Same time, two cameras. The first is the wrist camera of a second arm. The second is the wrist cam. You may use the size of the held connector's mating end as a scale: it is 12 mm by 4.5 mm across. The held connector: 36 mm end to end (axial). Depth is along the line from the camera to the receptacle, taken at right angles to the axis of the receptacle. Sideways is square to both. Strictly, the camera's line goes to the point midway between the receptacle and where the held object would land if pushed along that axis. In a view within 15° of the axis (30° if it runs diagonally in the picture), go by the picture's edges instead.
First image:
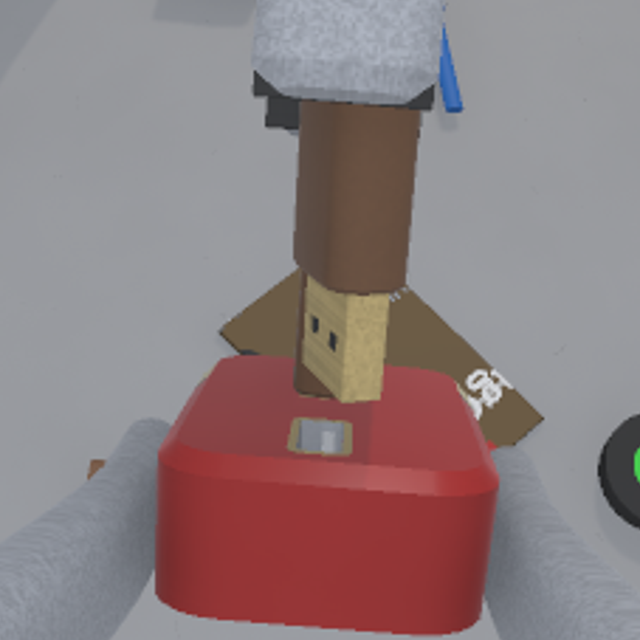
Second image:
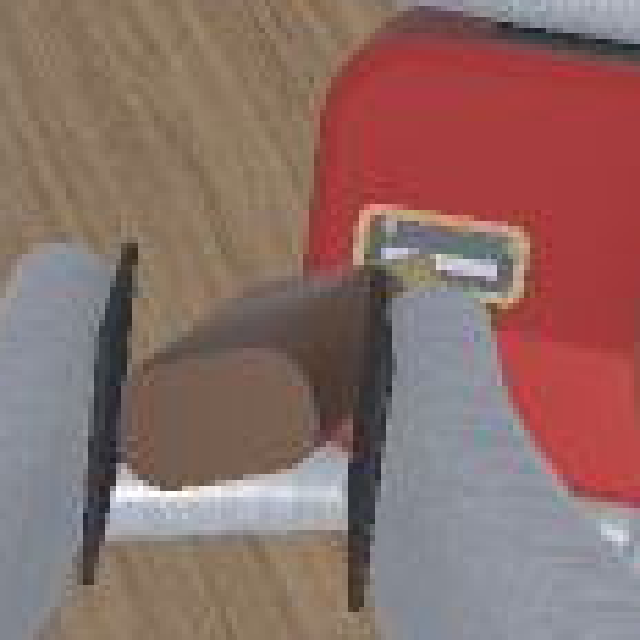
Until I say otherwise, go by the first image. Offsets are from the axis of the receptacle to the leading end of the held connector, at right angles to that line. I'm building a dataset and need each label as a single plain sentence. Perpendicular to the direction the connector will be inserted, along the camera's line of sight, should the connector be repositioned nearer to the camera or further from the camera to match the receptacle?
It should be repositioned further from the camera.
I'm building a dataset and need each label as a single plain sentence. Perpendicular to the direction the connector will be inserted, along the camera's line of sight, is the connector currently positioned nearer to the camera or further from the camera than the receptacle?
It is positioned nearer to the camera.
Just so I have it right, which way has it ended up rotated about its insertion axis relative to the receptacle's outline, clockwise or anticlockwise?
Anticlockwise
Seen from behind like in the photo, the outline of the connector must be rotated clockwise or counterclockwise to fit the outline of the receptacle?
clockwise
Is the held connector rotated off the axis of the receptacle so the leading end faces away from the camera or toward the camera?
Away
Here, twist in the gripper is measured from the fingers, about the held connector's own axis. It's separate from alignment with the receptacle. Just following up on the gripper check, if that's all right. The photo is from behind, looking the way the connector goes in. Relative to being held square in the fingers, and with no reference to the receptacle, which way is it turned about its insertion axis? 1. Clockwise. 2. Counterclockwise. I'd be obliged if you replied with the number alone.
2
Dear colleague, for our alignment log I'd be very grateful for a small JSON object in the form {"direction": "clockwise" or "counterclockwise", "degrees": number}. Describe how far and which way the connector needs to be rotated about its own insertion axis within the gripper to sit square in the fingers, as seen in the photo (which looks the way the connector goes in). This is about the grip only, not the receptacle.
{"direction": "clockwise", "degrees": 23}
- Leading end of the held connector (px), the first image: (340, 381)
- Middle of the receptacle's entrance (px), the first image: (320, 435)
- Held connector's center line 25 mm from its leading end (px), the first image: (356, 151)
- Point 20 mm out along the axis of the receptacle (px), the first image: (335, 260)
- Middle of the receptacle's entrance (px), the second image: (440, 254)
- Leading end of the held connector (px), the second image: (371, 290)
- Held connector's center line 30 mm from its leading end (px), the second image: (242, 395)
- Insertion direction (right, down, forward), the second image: [0.22, -0.40, 0.89]
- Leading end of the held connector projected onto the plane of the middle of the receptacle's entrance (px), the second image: (384, 264)
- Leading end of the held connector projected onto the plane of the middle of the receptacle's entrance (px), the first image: (334, 448)
